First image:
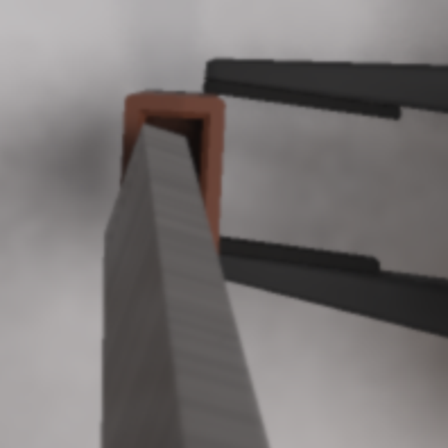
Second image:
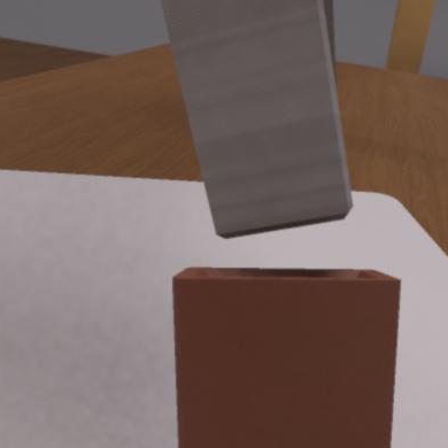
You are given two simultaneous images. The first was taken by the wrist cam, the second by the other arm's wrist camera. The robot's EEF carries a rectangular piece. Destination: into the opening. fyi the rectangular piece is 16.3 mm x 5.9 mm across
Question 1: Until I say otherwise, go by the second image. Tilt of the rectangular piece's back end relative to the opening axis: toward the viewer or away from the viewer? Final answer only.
toward

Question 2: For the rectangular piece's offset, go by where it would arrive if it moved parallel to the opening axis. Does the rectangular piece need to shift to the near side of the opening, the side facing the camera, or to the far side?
near

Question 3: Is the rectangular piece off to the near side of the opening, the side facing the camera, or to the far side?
far

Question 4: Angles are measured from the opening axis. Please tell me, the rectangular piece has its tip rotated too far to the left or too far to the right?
Too far to the right.

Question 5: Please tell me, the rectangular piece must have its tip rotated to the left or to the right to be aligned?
To the left.

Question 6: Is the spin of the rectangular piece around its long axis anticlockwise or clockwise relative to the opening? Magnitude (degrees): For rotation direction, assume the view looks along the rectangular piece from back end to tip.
clockwise, 16°
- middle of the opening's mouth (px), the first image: (171, 183)
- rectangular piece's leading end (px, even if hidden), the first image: (144, 184)
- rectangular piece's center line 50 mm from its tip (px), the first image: (164, 370)
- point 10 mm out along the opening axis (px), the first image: (169, 192)
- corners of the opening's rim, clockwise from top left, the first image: (145, 116), (203, 119), (196, 251), (138, 249)
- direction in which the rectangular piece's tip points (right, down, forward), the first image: [-0.11, -0.22, 0.97]
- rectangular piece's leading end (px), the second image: (286, 226)
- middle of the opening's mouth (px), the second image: (285, 273)
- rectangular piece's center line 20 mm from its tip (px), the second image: (252, 46)
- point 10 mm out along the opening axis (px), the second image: (286, 185)
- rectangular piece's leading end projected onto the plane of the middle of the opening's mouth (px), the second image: (286, 270)
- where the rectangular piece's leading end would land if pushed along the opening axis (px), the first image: (146, 180)
